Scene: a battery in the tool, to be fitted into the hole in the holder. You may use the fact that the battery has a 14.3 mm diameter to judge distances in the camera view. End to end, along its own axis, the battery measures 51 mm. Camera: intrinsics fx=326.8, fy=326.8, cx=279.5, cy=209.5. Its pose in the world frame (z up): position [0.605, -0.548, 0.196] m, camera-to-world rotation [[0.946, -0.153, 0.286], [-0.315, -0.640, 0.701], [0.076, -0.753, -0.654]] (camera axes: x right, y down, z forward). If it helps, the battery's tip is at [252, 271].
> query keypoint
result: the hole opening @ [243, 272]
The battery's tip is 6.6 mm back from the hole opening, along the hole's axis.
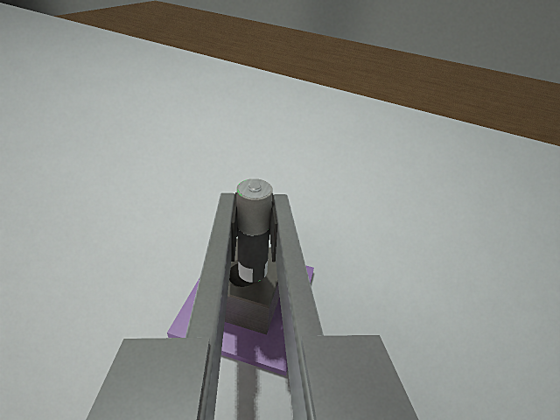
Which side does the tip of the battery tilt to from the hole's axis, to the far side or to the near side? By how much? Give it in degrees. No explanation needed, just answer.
near side, 1.8°
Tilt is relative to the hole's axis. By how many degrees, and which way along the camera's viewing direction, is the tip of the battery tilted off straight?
1.8° toward the camera
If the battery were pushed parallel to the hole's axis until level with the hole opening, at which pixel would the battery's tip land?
[252, 279]
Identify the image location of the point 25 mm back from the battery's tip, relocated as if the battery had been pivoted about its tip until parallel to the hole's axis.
[253, 235]
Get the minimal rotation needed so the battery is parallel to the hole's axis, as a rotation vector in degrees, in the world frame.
[2, 0, 0]
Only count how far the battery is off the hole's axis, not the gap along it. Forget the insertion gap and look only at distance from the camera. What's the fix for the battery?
Move it away from the camera.
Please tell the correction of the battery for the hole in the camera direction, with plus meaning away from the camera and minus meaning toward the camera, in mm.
+4 mm
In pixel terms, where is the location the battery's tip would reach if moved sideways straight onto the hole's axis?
[243, 264]
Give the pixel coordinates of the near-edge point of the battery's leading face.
[252, 282]
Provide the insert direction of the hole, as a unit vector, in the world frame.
[0.00, 0.00, -1.00]
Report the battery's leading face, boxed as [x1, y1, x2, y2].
[238, 260, 267, 282]
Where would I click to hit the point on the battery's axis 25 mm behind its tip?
[253, 234]
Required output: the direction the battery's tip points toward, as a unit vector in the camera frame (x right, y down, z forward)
[-0.07, 0.77, 0.63]
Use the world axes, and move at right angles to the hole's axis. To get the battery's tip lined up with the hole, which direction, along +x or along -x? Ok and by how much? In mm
-x, 4 mm
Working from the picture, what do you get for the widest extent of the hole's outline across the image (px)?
30 px
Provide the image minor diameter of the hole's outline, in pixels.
24 px
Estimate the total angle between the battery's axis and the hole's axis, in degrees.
1.8°
